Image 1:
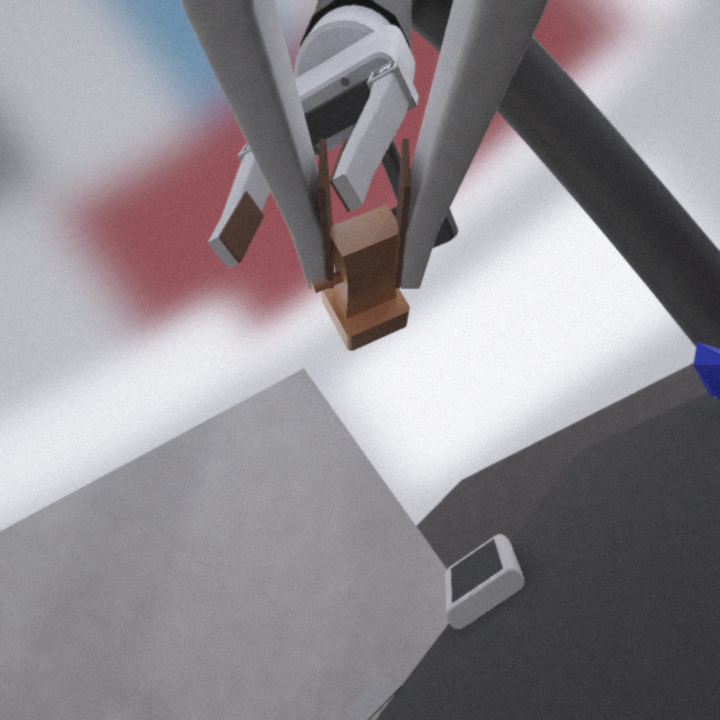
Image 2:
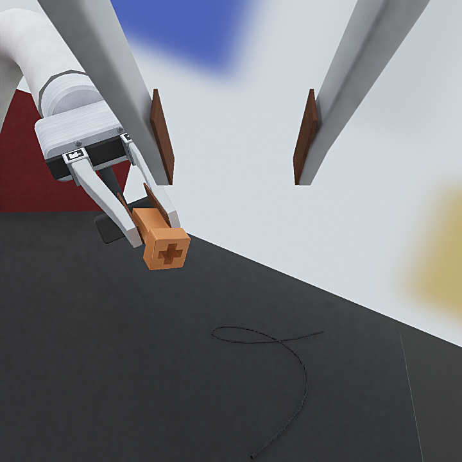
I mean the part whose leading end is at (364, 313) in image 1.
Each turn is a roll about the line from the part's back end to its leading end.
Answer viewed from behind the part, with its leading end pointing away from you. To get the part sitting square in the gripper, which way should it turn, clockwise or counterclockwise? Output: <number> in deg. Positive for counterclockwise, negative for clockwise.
-26
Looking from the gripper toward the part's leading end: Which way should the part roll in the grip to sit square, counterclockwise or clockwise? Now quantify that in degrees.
clockwise, 26 degrees
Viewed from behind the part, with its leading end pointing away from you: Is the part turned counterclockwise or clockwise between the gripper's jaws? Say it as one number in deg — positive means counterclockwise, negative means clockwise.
26
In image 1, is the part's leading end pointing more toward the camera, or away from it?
away
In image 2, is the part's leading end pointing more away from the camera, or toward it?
toward
